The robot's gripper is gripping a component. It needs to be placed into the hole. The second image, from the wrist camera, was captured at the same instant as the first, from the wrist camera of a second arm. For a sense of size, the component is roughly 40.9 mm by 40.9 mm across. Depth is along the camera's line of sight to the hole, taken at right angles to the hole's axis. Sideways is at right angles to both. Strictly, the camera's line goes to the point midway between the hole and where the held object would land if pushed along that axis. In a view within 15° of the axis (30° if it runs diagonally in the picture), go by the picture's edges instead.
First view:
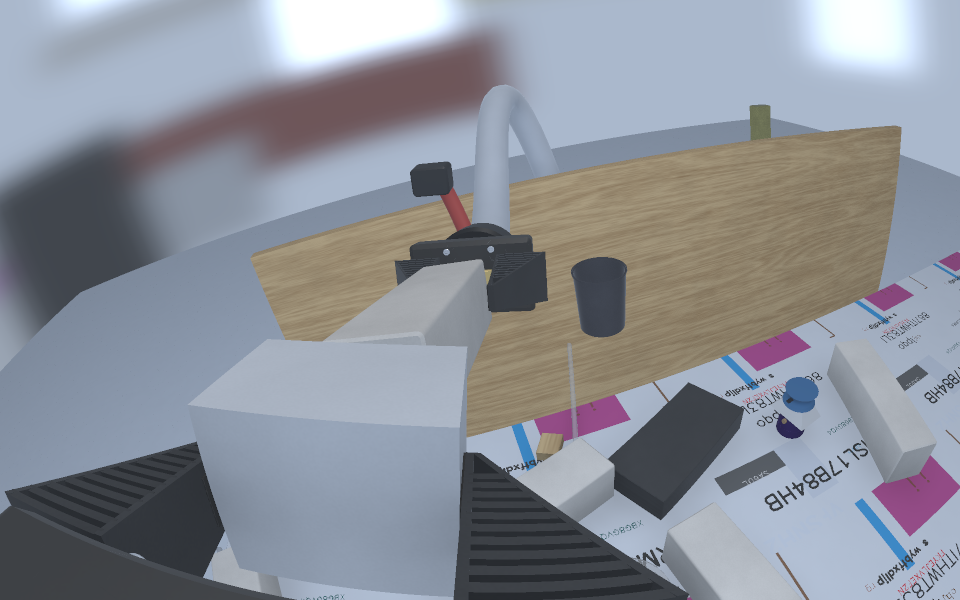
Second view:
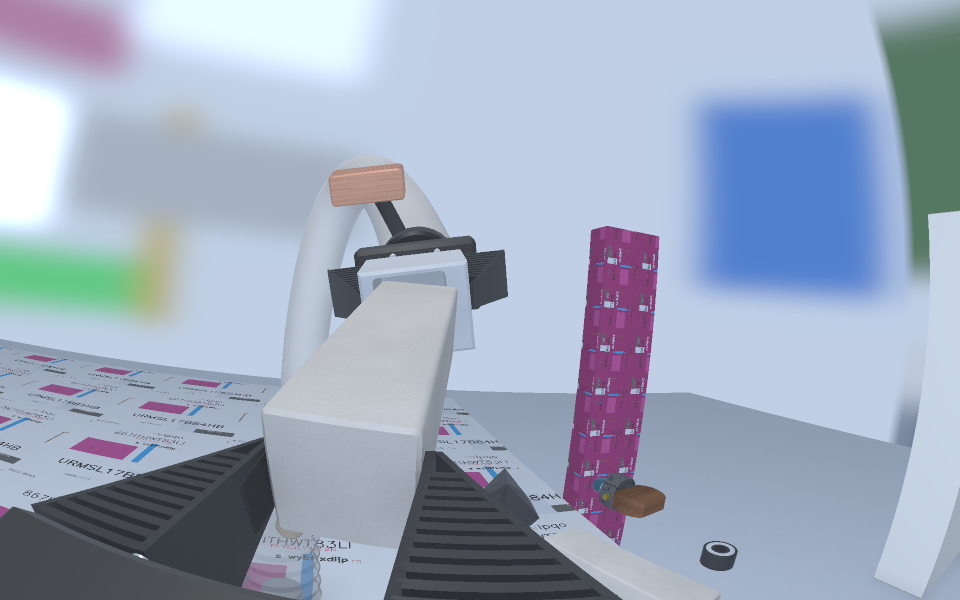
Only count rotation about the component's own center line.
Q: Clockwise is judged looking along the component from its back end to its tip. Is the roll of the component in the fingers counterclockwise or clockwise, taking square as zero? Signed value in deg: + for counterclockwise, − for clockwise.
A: -4
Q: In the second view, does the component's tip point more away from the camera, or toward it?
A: away
